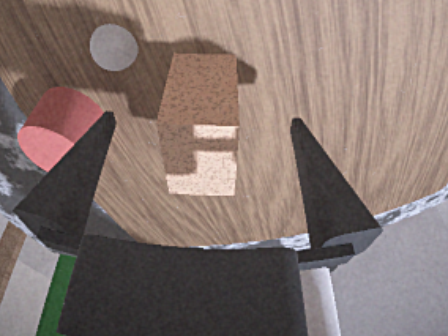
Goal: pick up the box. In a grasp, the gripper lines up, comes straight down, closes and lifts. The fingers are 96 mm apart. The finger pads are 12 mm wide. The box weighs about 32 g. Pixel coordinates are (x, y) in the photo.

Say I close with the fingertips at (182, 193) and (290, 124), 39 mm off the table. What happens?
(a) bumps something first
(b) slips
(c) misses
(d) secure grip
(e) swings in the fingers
b
